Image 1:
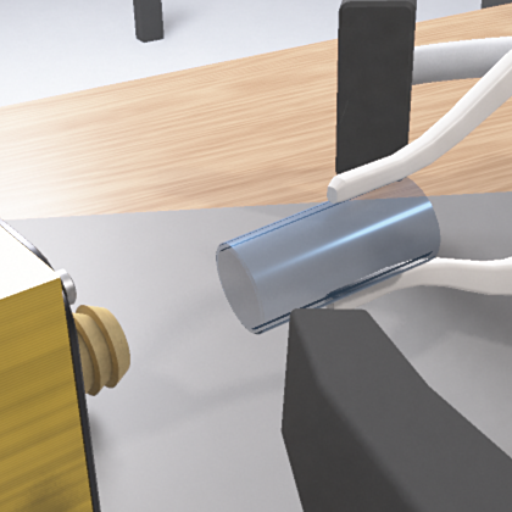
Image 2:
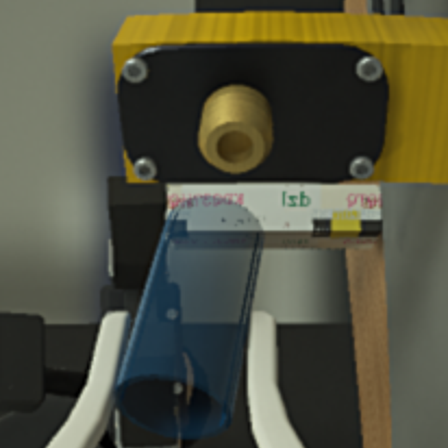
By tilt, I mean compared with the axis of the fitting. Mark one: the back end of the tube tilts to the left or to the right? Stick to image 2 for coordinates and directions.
left
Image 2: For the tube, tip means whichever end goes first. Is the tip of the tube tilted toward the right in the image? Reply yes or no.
yes
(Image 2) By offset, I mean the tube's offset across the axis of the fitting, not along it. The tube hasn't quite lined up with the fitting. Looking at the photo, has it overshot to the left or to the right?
It has overshot to the left.
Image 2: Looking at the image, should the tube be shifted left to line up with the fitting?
No
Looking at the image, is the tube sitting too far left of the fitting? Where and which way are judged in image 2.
Yes
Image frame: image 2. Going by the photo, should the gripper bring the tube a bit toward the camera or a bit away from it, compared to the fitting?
A bit toward the camera, 4.8 mm.
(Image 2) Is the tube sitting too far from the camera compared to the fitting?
Yes
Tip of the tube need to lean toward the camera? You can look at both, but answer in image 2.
No
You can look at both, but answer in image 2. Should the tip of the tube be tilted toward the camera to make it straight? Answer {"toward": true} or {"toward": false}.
{"toward": false}
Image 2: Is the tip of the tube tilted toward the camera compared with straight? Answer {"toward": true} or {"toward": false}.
{"toward": true}
